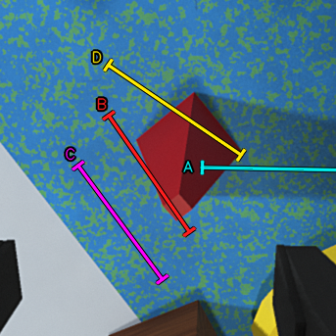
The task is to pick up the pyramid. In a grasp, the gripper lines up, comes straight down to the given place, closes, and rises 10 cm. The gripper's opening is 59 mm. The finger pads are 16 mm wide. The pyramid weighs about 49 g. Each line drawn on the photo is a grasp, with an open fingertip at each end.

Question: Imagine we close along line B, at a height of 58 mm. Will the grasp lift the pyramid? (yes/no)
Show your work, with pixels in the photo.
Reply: Open fingertips: (108, 115) and (189, 231)
Way in: clear.
The fingers overlap it by 31 mm from their tips.
Width at the pads: 18 mm
Once gripped, the pads press on it about 10° from head-on.
Weight: about 49 g
Center of mass: (186, 160), 6 mm horizontally from the middle of where it's gripped
The pads can hold that.
Answer: yes
